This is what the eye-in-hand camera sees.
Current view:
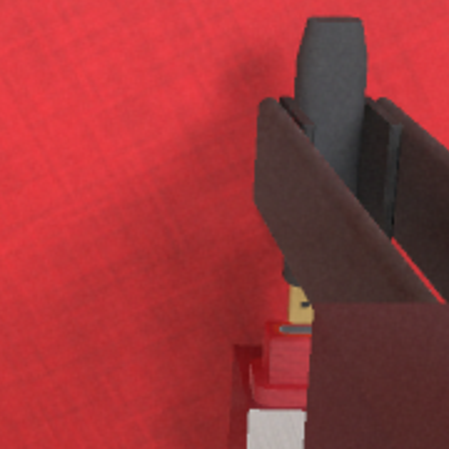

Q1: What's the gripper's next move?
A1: Roll the grasped USB plug 3° clockwise, as seen from its rear end. Move the grasped USB plug 1 mm to the left and 4 mm away from the viewer. Then slide it straight in.
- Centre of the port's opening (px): (307, 330)
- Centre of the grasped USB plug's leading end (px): (312, 321)
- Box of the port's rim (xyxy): [279, 325, 335, 334]
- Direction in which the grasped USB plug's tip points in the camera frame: [0.00, 0.96, 0.28]
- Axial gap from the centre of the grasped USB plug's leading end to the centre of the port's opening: 3 mm
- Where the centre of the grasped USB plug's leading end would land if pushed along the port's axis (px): (311, 340)
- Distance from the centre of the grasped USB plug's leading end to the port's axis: 4 mm
